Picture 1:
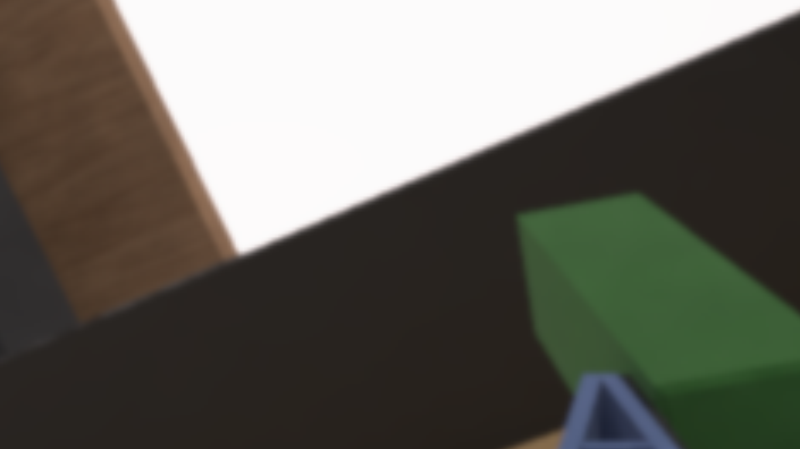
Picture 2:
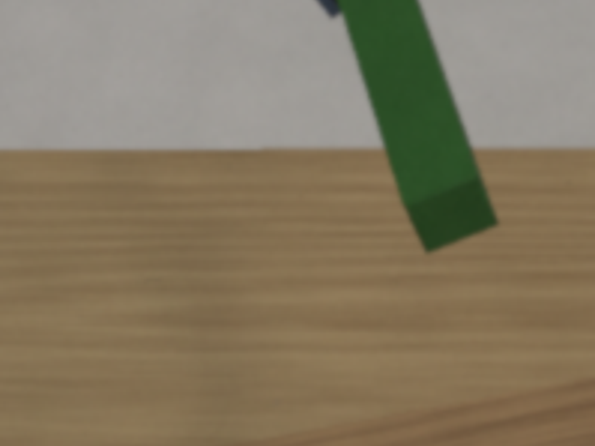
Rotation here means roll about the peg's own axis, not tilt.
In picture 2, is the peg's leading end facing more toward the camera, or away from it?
toward

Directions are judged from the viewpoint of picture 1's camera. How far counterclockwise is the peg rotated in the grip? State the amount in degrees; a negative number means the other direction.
9.6

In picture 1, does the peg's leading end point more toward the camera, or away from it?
away
